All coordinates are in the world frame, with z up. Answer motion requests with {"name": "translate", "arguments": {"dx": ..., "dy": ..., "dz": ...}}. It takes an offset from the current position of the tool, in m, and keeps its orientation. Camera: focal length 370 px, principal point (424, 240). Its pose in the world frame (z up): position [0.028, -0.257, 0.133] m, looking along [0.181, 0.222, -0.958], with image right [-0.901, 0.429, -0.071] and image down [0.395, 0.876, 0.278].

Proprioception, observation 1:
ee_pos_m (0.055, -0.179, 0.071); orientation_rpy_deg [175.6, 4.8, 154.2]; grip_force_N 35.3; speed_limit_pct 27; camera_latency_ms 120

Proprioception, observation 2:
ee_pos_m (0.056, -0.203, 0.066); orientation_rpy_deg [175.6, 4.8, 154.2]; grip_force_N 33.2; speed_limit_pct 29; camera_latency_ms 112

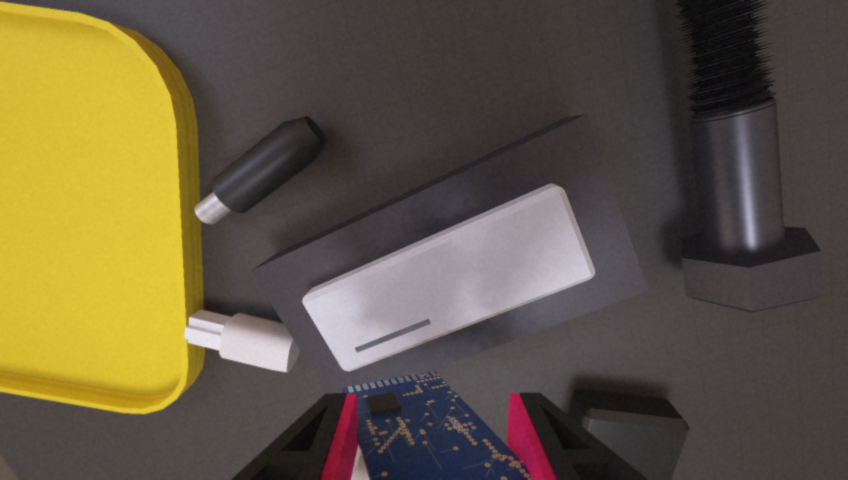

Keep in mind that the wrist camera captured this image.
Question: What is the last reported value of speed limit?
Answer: 29%
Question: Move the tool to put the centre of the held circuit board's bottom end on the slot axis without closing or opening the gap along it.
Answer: {"name": "translate", "arguments": {"dx": 0.000, "dy": -0.005, "dz": 0.000}}
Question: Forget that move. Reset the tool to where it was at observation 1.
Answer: {"name": "translate", "arguments": {"dx": -0.001, "dy": 0.024, "dz": 0.005}}
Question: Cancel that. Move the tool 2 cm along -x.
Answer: {"name": "translate", "arguments": {"dx": -0.020, "dy": 0.000, "dz": 0.000}}
